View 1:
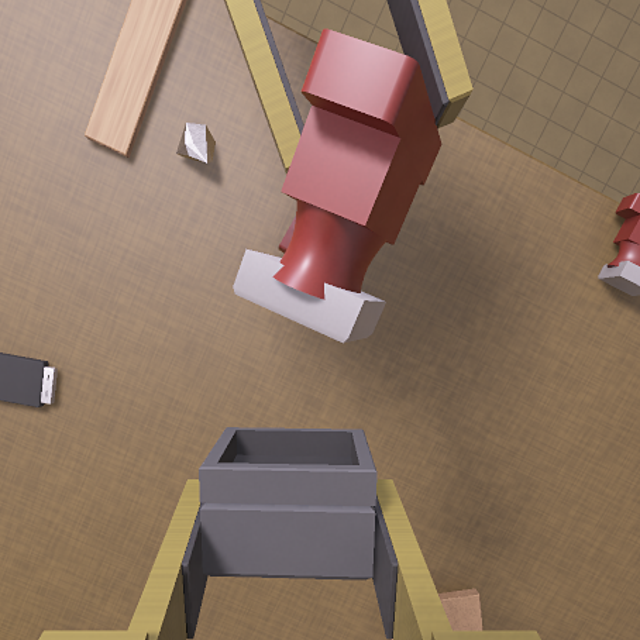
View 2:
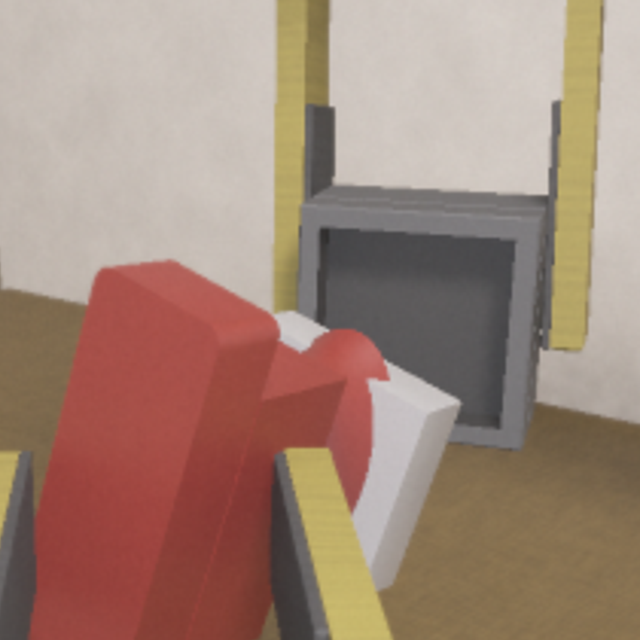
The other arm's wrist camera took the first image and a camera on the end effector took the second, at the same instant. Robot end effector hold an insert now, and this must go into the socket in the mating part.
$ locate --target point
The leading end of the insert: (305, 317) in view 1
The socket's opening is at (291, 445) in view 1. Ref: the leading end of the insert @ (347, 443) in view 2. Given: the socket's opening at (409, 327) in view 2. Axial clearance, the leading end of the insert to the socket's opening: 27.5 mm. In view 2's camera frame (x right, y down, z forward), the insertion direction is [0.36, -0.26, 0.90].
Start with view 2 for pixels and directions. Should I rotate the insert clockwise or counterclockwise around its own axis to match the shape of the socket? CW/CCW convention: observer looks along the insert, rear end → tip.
counterclockwise
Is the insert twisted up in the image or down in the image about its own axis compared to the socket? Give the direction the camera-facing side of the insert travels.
down
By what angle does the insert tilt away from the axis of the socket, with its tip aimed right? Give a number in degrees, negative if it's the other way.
21.4
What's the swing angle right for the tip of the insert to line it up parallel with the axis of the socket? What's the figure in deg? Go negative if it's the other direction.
-21.4
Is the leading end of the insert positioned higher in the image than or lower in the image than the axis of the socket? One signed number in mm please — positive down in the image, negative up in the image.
9
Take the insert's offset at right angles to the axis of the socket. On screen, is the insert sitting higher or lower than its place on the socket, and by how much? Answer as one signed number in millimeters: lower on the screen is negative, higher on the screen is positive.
-9 mm
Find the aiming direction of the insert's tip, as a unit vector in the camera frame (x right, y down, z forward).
[0.68, -0.13, 0.72]
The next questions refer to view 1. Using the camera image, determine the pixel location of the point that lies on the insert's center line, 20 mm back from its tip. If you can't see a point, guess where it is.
(340, 229)
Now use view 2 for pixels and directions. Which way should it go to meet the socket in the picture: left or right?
Right
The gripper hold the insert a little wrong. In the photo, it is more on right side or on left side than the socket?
Left side
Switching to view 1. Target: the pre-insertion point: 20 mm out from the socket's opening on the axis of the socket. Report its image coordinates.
(291, 355)
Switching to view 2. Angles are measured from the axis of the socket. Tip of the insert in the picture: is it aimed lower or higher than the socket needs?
lower
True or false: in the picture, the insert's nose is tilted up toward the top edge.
False
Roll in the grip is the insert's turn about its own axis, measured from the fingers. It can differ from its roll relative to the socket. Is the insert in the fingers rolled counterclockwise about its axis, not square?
no
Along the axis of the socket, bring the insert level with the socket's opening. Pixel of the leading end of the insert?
(388, 386)
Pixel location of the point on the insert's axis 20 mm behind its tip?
(254, 473)
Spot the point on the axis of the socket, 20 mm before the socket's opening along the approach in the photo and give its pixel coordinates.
(383, 362)
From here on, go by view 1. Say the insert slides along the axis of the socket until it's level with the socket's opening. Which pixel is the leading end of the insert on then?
(304, 435)
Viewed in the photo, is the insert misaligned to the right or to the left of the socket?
Right
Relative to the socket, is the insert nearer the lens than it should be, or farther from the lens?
Farther
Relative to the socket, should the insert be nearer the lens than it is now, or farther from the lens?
Nearer
